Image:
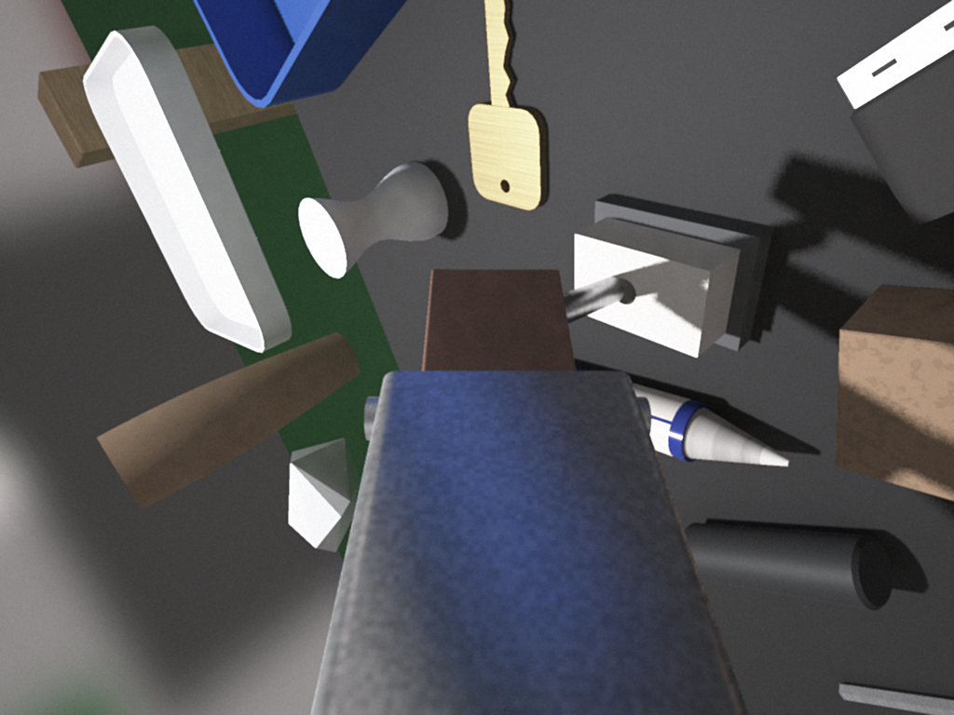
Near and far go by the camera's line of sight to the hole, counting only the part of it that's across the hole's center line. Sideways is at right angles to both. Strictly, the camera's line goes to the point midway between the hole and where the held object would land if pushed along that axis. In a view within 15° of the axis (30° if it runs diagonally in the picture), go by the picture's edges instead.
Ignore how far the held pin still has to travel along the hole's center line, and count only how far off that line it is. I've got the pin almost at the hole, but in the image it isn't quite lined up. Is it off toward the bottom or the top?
top
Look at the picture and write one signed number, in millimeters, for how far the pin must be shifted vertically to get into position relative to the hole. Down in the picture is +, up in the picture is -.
+1.9 mm
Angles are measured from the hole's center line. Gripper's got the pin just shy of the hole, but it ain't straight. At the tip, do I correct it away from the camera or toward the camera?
Toward
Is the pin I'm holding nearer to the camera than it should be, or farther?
It's farther than it should be.
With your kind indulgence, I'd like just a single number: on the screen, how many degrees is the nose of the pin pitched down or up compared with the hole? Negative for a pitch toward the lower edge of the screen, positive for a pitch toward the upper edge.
-6°
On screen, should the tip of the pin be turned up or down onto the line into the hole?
up
